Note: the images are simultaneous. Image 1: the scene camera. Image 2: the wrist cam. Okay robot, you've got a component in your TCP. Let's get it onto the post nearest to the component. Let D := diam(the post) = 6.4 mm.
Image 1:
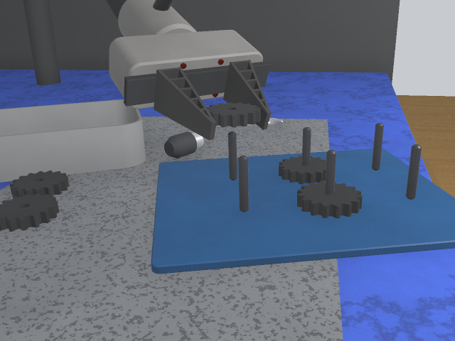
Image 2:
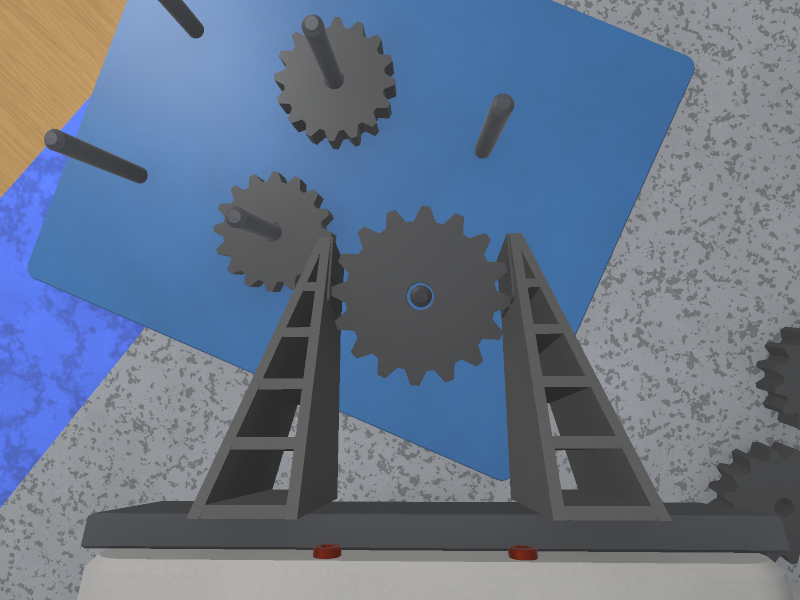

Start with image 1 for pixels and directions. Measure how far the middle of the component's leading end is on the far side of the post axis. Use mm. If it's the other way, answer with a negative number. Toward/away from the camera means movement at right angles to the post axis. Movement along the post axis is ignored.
0
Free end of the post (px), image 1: (232, 132)
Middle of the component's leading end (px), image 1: (231, 119)
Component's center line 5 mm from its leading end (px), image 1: (231, 113)
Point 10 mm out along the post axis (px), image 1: (231, 119)
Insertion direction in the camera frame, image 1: [0.03, 0.94, 0.35]
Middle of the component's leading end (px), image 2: (420, 296)
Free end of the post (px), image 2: (421, 296)
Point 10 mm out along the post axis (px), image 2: (421, 296)
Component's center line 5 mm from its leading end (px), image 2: (420, 296)
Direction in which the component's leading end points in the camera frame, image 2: [0.04, -0.03, 1.00]
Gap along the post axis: 10 mm
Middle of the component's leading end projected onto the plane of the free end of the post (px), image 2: (420, 296)
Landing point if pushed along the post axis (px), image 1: (232, 132)
